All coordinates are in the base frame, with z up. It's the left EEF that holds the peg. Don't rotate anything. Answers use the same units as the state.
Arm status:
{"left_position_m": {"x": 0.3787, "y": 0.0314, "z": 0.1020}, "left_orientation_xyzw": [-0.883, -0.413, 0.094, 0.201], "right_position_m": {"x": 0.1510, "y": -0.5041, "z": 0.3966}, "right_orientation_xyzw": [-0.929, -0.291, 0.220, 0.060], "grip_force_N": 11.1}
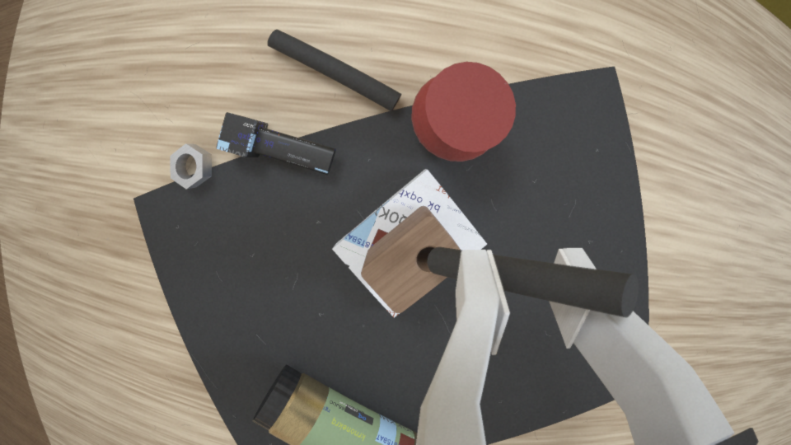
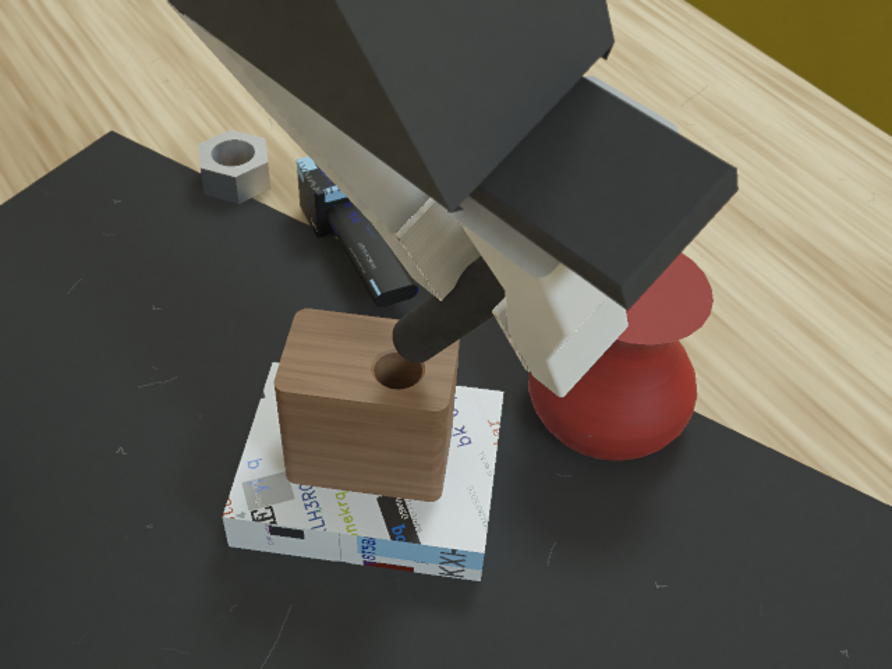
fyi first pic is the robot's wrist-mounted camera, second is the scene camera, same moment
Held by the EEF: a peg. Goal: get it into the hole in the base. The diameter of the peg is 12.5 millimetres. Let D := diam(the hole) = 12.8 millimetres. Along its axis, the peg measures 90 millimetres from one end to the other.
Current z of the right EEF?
0.3966 m

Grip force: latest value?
11.1 N
